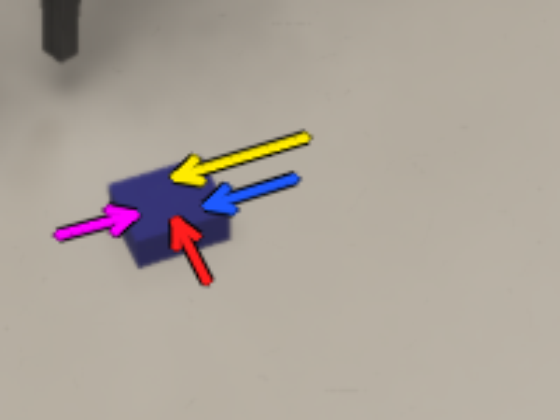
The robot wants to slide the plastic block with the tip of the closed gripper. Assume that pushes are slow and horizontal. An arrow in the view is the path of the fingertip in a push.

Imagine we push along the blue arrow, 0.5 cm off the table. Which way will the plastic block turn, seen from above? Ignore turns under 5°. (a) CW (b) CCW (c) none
c
